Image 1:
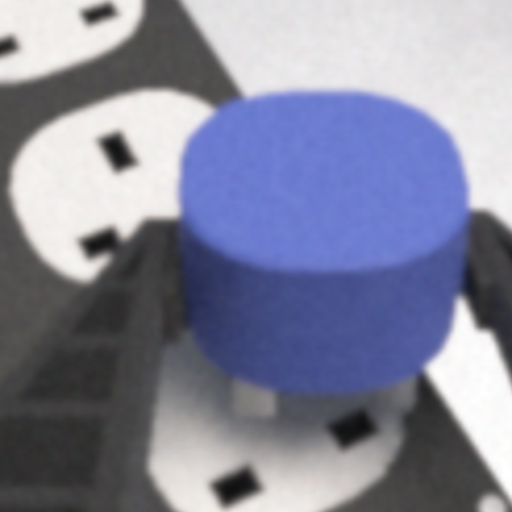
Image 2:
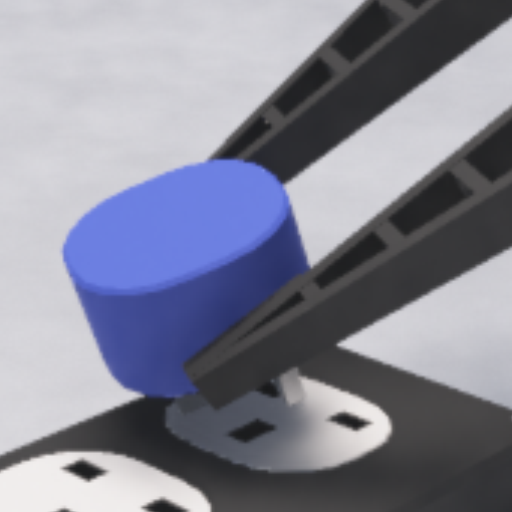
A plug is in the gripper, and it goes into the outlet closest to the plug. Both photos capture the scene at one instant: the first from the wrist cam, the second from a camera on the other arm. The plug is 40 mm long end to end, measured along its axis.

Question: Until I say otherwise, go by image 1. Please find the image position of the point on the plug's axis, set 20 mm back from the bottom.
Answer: x=321, y=273
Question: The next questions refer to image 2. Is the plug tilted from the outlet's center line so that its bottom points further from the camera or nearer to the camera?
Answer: further
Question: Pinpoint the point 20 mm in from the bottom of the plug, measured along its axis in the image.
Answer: x=203, y=309
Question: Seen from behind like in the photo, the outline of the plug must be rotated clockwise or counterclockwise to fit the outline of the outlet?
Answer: counterclockwise
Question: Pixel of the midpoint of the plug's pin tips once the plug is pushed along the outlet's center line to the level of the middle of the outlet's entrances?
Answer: x=231, y=406
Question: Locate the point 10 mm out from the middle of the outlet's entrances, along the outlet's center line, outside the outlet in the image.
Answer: x=277, y=373
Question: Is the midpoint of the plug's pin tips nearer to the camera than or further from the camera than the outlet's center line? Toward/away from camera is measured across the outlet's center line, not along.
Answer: further
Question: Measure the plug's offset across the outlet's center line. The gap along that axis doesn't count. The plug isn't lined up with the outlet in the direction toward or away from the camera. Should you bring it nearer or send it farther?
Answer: Nearer
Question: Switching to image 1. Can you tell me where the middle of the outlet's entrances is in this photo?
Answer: x=267, y=410
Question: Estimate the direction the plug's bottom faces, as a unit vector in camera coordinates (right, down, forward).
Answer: [-0.03, 0.79, 0.62]
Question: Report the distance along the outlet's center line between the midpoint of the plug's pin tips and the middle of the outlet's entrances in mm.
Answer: 4 mm
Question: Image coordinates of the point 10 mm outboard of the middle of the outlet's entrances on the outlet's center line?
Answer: x=272, y=385
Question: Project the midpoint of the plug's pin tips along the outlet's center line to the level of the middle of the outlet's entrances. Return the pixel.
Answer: x=317, y=374
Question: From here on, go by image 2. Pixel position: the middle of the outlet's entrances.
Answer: x=277, y=419
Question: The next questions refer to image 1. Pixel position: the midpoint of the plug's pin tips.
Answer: x=319, y=364
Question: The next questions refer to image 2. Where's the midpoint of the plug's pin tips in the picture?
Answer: x=231, y=389
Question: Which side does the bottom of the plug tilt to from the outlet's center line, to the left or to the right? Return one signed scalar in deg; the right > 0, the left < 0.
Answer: 15.9
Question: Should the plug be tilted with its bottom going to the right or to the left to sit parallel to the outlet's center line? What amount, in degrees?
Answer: 15.9 deg left
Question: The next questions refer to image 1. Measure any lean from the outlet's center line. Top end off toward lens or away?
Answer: away
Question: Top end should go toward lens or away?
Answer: toward
